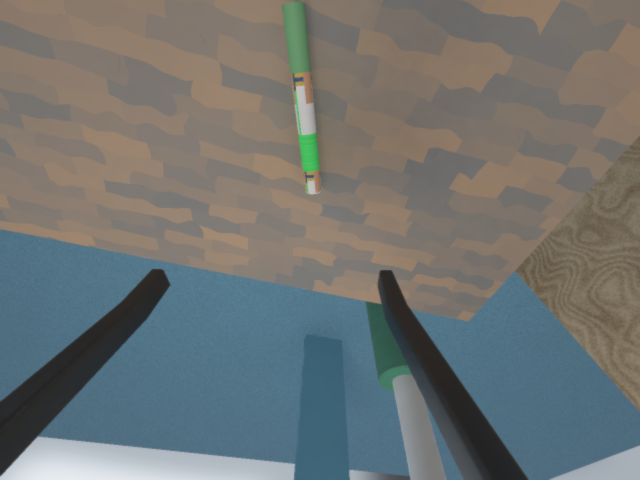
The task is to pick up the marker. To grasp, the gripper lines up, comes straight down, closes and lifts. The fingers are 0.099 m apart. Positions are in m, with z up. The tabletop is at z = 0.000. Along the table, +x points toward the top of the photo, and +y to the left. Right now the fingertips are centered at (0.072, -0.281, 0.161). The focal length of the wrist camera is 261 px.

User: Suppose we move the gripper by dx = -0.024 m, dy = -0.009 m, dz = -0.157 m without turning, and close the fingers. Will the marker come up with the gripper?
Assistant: Yes.

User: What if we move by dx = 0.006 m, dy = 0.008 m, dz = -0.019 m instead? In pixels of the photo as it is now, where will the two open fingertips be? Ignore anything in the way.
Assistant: (167, 244) and (358, 244)
